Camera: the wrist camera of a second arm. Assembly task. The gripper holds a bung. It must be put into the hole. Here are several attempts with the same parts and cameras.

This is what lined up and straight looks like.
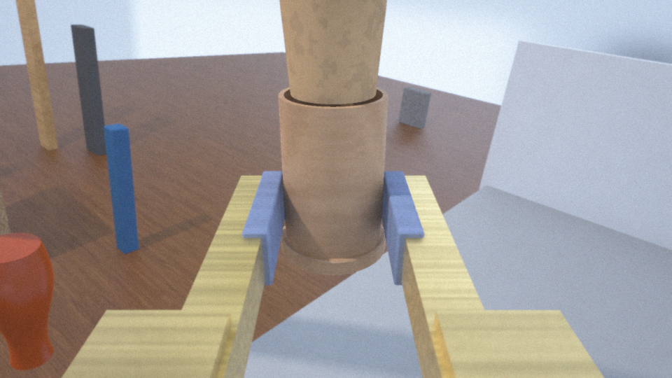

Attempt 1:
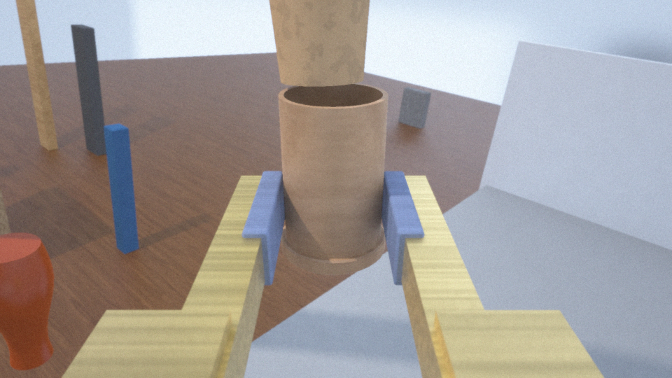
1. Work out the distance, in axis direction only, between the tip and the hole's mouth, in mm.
2 mm

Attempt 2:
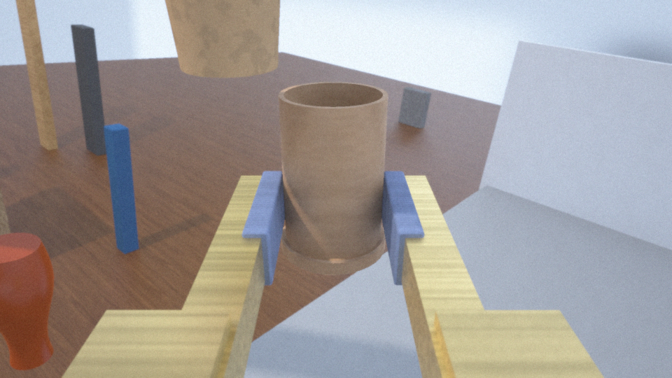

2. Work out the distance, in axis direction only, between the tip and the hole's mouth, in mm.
9 mm

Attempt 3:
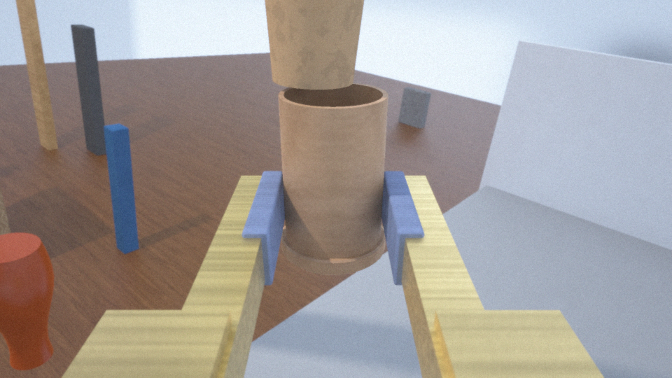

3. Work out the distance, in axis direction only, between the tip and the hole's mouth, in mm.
2 mm
